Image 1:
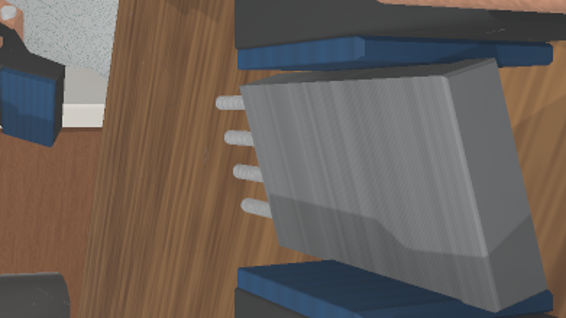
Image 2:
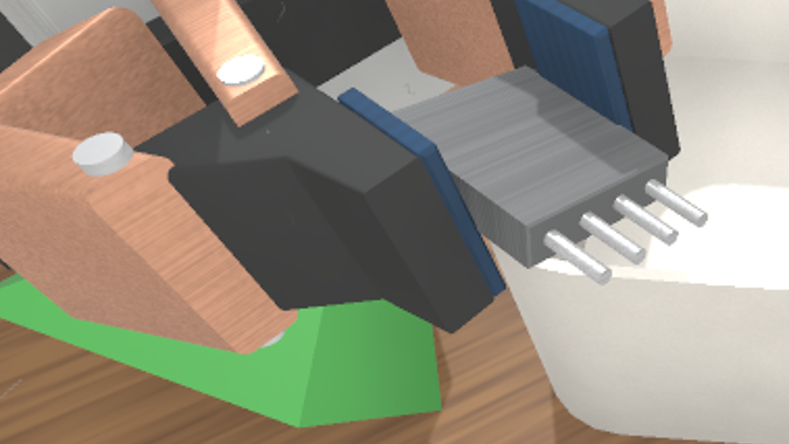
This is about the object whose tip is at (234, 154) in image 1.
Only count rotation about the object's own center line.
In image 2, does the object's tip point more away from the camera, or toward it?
Toward
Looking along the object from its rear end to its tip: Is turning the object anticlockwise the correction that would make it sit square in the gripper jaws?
No
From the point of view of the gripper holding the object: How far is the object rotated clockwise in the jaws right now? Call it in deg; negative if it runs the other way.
-16
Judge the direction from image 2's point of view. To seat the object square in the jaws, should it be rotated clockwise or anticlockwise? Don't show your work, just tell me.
Anticlockwise
